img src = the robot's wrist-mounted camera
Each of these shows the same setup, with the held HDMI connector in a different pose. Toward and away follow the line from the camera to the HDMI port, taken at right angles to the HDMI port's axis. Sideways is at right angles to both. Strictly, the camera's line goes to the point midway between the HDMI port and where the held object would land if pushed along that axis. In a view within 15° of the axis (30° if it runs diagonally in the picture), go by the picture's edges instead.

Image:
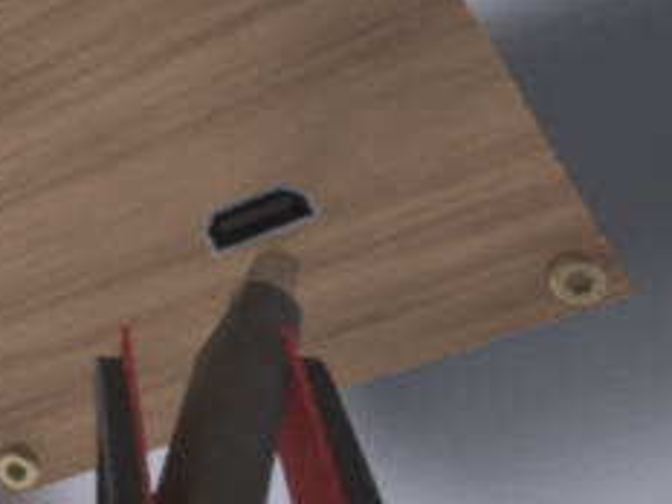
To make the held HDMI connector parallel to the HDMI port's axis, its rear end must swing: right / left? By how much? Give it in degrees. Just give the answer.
15.1° right

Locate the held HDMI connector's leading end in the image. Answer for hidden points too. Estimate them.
[261, 282]

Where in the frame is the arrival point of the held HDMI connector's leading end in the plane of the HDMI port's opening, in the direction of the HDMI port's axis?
[257, 248]

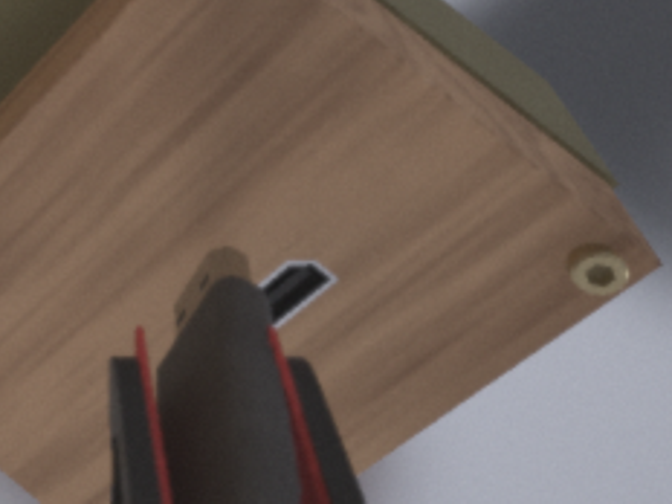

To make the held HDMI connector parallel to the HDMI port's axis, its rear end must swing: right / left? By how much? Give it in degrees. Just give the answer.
2.8° left

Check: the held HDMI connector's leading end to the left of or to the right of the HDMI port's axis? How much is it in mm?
10 mm left

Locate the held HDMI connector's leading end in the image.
[206, 284]

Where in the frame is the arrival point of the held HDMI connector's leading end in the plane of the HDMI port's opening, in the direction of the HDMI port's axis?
[206, 248]

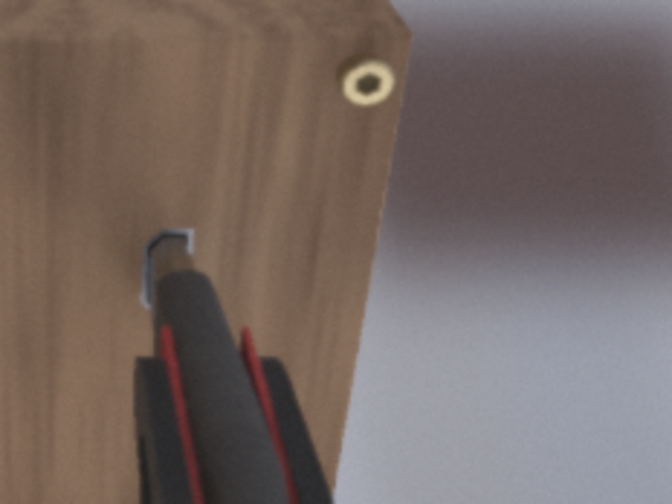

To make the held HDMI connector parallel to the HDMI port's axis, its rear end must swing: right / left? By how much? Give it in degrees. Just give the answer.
4.4° left

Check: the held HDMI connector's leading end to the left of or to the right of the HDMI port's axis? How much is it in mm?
0 mm

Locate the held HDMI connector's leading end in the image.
[165, 282]

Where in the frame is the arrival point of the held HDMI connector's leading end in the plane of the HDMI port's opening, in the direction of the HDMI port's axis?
[164, 274]

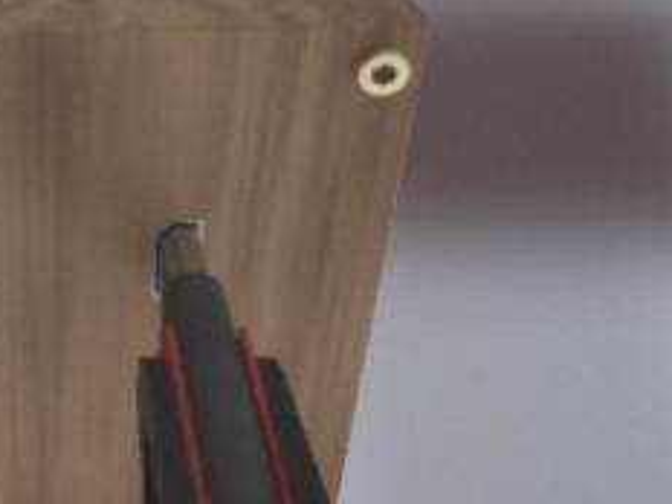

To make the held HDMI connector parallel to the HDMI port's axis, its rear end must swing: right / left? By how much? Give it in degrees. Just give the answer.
0.0°

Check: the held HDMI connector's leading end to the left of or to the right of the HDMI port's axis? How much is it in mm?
0 mm

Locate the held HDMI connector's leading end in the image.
[175, 265]

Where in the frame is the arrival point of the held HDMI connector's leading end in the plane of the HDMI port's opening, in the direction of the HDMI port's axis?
[175, 264]

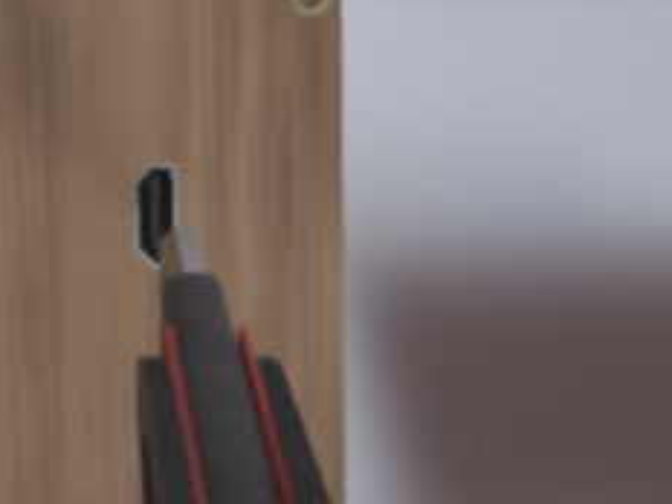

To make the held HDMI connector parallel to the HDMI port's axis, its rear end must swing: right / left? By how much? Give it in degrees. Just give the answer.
7.2° right

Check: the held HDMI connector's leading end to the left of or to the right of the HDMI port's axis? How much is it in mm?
0 mm

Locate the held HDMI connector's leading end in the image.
[175, 265]

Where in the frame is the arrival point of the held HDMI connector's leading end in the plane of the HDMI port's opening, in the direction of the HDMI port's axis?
[158, 216]

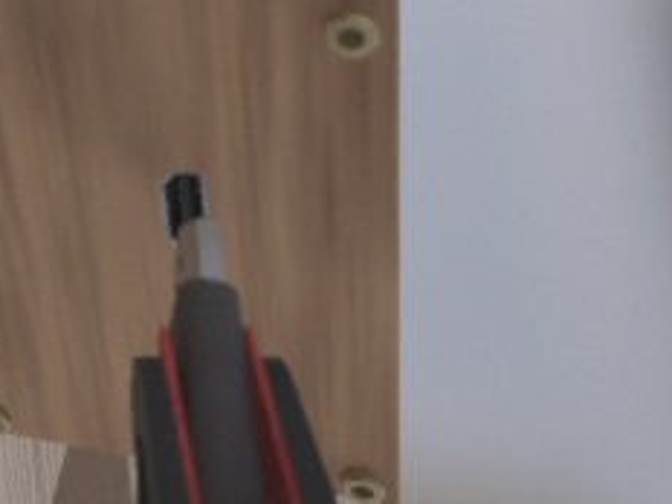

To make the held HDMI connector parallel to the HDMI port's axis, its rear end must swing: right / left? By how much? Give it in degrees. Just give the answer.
9.5° left

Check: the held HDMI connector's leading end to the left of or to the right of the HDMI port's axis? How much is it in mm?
1 mm right

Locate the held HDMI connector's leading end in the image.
[193, 246]

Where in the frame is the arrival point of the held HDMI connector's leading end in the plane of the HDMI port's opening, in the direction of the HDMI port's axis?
[197, 197]
